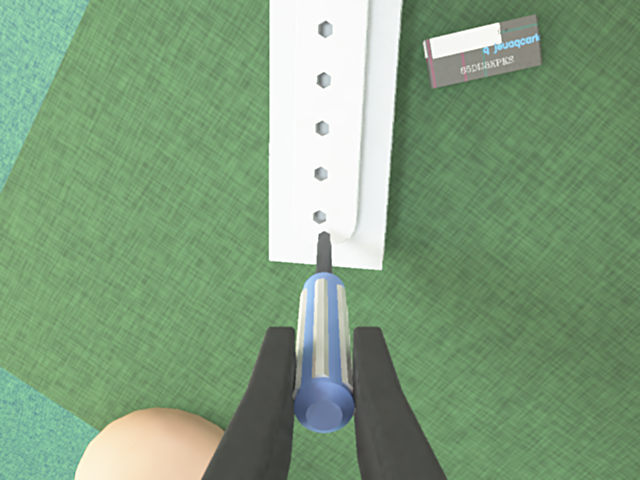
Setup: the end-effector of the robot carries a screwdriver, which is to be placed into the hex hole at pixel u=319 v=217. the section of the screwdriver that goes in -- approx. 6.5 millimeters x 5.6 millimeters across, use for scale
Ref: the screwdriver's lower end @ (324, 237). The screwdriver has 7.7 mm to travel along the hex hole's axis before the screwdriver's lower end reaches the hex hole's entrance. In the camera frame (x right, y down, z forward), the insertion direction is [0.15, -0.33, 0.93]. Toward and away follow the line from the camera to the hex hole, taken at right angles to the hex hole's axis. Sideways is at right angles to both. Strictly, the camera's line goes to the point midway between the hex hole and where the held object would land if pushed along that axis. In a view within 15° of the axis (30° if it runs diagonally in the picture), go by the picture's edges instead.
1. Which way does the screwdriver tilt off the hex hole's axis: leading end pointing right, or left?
Left
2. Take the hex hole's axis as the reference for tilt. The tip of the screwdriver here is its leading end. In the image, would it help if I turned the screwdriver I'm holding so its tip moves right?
Yes
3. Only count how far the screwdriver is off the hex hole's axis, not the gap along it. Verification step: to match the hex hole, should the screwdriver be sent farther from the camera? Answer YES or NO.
NO
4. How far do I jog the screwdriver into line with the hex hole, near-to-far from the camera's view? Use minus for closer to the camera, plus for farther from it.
-5 mm
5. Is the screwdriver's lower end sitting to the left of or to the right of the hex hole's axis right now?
Right
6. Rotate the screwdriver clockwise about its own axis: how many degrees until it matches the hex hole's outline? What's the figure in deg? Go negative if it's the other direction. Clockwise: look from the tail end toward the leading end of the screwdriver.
2
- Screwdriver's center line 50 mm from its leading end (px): (324, 282)
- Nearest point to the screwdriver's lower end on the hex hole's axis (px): (316, 222)
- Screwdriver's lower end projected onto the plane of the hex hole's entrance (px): (326, 231)
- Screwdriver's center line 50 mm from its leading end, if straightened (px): (303, 281)
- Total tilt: 9°
